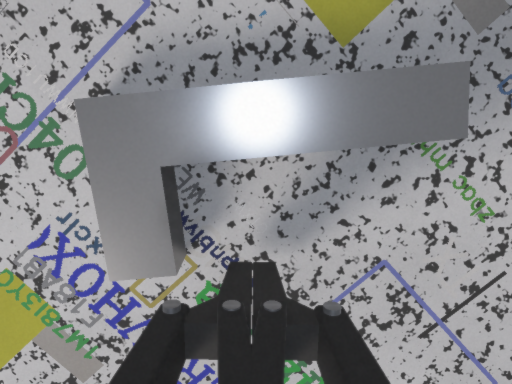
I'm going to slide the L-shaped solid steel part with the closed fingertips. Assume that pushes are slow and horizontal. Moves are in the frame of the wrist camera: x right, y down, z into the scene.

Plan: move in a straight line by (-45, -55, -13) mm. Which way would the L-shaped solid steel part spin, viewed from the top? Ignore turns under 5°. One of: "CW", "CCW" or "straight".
CW
